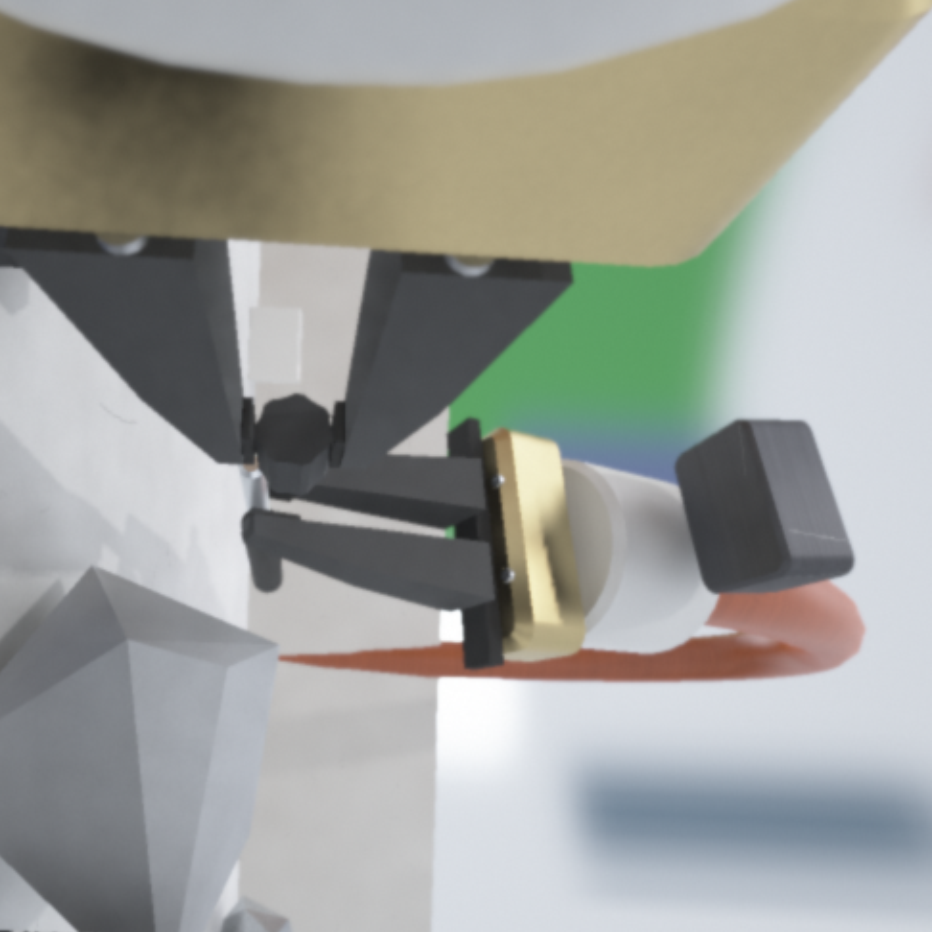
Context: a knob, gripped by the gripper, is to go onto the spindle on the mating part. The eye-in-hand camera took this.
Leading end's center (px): (292, 463)
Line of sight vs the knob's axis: 21 deg
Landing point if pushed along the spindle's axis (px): (292, 474)
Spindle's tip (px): (251, 463)
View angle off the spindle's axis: 25 deg
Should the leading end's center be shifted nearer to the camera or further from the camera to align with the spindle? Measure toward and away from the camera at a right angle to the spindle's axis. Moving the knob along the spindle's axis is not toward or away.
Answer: Further
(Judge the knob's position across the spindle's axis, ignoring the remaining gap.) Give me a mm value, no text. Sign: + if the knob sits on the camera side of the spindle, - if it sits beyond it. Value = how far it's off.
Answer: 4
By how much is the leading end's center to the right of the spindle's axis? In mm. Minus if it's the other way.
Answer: 11
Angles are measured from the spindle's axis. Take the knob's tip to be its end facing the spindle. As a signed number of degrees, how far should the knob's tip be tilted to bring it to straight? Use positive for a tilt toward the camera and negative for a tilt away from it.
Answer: +4°
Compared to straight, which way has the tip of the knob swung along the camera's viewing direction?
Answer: Away from the camera
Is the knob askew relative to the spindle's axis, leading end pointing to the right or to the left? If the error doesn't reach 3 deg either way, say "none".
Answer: none
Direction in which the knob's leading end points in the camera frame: [-0.08, 0.32, 0.94]
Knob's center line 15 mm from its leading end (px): (293, 440)
